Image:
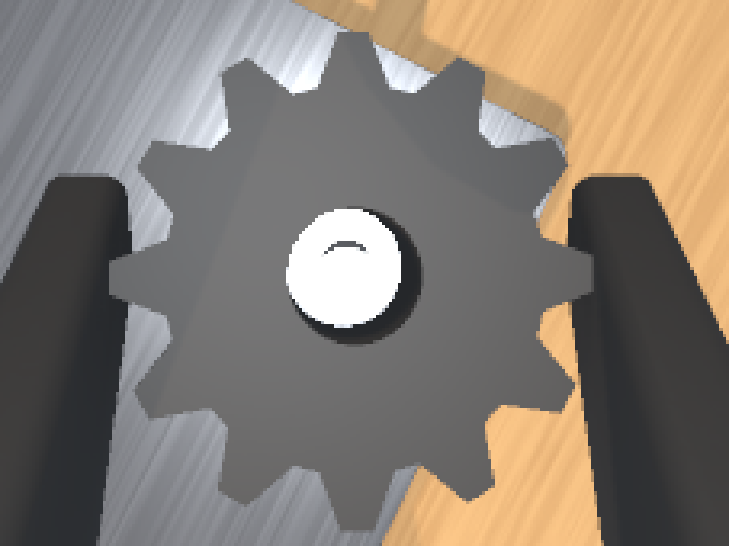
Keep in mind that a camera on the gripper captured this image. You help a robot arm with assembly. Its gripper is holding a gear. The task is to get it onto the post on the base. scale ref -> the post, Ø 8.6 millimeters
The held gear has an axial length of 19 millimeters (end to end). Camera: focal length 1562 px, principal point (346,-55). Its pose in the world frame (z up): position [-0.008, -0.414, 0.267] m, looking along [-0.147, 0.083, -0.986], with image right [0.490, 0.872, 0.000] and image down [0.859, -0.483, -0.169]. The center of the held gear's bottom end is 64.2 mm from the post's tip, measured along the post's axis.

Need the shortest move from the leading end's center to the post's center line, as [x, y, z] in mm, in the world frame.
[3.7, -1.8, 0.0]

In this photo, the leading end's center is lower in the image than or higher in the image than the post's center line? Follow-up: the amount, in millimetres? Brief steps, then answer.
Leading end at (343,266), post at (346,282)
Gap along the axis ≈ 64.2 mm
Pushed straight on, it lands at (344,249)
Its miss has a component of 33.4 px toward the top of the picture
Scale that way ≈ 8.21 px/mm
Offset = 33.4 / 8.21 = 4.1 mm
Answer: 4.1 mm higher

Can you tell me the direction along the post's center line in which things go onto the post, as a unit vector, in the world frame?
[0.00, 0.00, -1.00]

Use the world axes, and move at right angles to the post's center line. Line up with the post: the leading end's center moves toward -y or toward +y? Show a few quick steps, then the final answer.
Move to the right ≈ 0.2 mm, along [0.49, 0.87, 0.00]
Move toward the bottom of the picture ≈ 4.1 mm, along [0.87, -0.49, 0.00]
y: 0.2 × 0.87 + 4.1 × -0.49 = -1.8 mm
Answer: -y

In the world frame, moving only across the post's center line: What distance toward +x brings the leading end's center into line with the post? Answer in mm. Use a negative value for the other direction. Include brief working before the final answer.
Move to the right ≈ 0.2 mm, along [0.49, 0.87, 0.00]
Move toward the bottom of the picture ≈ 4.1 mm, along [0.87, -0.49, 0.00]
x: 0.2 × 0.49 + 4.1 × 0.87 = 3.7 mm
Answer: +3.7

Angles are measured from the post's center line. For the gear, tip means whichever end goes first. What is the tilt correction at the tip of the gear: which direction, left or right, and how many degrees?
Right, 3°

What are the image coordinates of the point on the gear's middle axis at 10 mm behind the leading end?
(349,271)

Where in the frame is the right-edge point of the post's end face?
(380,282)

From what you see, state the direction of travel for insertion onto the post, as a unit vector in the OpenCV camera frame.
[0.00, 0.17, 0.99]

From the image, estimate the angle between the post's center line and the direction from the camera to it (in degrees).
2

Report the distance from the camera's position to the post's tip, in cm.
19.8 cm

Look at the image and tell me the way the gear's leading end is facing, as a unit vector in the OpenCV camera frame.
[-0.05, 0.17, 0.98]

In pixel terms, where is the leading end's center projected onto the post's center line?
(346,316)

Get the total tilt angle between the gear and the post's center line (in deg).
3
